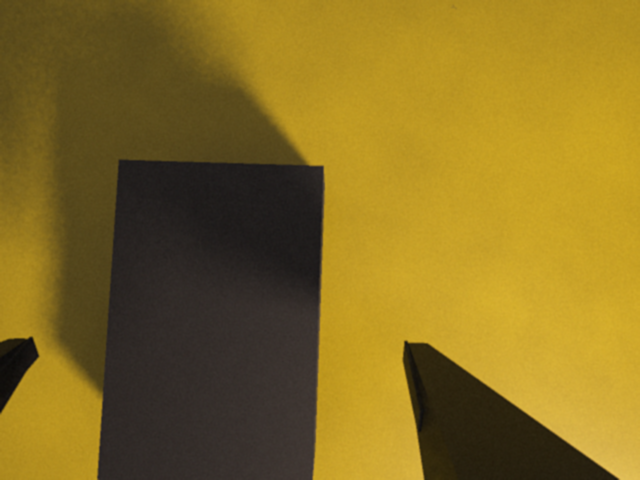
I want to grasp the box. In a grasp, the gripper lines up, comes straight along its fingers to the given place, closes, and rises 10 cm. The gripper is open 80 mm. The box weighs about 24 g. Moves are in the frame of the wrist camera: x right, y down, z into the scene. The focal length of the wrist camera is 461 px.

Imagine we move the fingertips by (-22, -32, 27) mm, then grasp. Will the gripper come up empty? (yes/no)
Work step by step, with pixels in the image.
Open fingertips: (18, 207) and (305, 208)
Their height above the table: 9 mm
Way in: a finger hits the box at (303, 249).
Answer: yes

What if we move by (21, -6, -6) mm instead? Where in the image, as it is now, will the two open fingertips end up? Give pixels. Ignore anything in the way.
(121, 322) and (512, 326)

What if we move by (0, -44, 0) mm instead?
(36, 145) and (403, 146)
